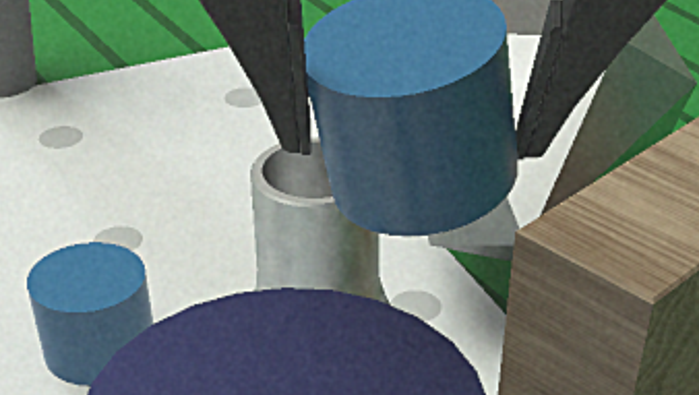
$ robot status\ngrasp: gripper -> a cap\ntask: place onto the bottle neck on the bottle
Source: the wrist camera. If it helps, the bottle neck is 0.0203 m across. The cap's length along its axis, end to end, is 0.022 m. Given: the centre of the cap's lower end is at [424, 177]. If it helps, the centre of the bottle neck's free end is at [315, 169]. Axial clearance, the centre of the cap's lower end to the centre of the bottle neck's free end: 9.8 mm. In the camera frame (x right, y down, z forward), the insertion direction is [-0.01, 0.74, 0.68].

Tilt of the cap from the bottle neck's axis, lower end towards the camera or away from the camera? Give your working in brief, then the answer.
If it were straight, the cap would be seen about 58° from end-on
It's seen about 54° from end-on
Its top leans 58 - 54 = 4° towards the camera, so its lower end points away from the camera
=> Away
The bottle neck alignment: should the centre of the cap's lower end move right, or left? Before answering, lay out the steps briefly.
Lower end at [424, 177], bottle neck at [315, 169]
Gap along the axis ≈ 9.8 mm
Pushed straight on, it lands at [421, 235]
Its miss has a component of 106.7 px right
Scale that way ≈ 6.65 px/mm
Offset = 106.7 / 6.65 = 16.0 mm
=> Left
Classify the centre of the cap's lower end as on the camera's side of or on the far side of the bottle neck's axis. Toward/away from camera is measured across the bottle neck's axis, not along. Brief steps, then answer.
Lower end at [424, 177], bottle neck at [315, 169]
Gap along the axis ≈ 9.8 mm
Pushed straight on, it lands at [421, 235]
Its miss has a component of 65.4 px towards the camera
Scale that way ≈ 3.68 px/mm
Offset = 65.4 / 3.68 = 17.8 mm
=> Camera's side
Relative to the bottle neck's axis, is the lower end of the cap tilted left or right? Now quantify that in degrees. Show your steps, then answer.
Lower end at [424, 177]
20 mm back along its center line: [404, 49]
If it were straight, that would be at [430, 41]
The difference has a component of 26.6 px left
At about 7.87 px/mm, that's 26.6 / 7.87 = 3.4 mm
Its top leans asin(3.4 / 20) = 10° that way, so its lower end points right
=> Right, 10°
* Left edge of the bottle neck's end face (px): [252, 168]
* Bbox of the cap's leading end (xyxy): [332, 122, 517, 238]
